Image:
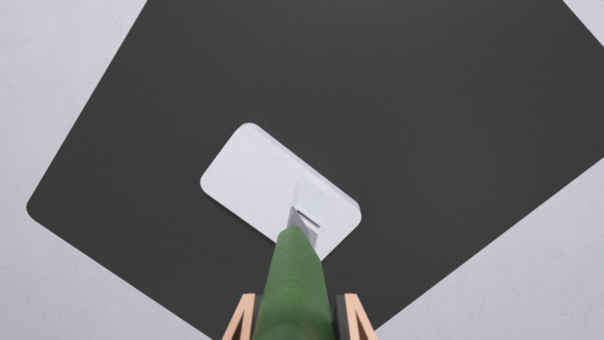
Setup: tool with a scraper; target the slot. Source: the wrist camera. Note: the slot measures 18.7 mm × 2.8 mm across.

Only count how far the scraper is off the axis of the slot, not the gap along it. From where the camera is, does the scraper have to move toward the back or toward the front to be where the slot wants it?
back

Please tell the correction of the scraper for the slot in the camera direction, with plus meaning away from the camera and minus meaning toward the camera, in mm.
+3.4 mm

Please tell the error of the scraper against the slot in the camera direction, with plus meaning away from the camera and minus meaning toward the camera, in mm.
-3.4 mm

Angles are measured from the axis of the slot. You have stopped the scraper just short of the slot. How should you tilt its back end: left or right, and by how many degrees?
Left, 2°

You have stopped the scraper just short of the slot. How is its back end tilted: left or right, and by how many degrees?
Right, 2°

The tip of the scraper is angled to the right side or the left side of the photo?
It is angled to the left side.

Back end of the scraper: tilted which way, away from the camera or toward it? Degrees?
Toward the camera, 18°

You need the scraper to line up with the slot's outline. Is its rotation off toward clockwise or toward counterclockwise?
It's off toward clockwise.

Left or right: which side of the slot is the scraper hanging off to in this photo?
left

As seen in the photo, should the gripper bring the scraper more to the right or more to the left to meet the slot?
It should bring it more to the right.
